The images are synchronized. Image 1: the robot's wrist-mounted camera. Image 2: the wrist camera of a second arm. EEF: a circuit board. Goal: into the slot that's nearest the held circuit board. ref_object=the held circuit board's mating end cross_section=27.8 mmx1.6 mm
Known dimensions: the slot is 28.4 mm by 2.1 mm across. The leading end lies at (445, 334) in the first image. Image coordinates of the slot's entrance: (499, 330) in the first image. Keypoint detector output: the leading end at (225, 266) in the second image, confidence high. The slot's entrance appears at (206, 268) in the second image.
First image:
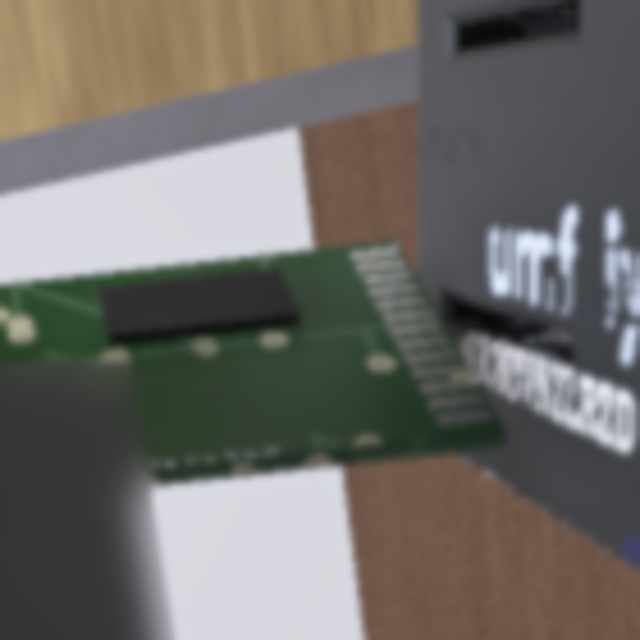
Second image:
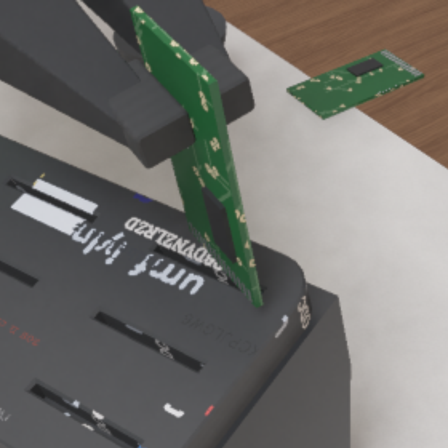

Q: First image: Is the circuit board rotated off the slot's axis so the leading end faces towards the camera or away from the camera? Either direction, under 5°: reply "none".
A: none

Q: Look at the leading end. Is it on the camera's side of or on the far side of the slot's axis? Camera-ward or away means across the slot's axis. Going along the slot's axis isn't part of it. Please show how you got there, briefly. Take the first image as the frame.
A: The first image: leading end at (445, 334), slot at (499, 330)
The second image: leading end at (225, 266), slot at (206, 268)
Let g be the gap along the axis, d the offset away from the first image's camera, and s the offset downward in the first image
s ≈ 0.2 mm
In the first image it looks 3.7 mm out along the axis: 0.96 g + 0.29 d = 3.7
In the second image it looks -1.1 mm out along the axis: 0.67 g - 0.52 d + 0.52 s = -1.1
Solving: g = 2.3 mm, d = 5.2 mm
Answer: Far side

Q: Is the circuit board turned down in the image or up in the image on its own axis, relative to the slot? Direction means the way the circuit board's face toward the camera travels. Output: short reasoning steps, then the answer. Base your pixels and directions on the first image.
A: Across its leading end, its midline runs from (445, 344) to (446, 324)
Matched to the slot, that would run from (446, 345) to (444, 323)
So it's rolled about 23° down in the image
Answer: Down
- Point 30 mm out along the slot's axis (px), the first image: (64, 345)
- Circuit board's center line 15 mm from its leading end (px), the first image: (237, 357)
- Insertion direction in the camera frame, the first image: [1.00, -0.03, -0.01]
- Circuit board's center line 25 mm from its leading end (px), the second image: (202, 173)
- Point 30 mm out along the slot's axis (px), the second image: (168, 163)
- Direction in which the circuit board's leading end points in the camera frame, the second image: [0.14, 0.59, 0.79]
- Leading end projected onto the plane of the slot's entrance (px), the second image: (227, 273)
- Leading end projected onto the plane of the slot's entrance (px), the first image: (477, 333)
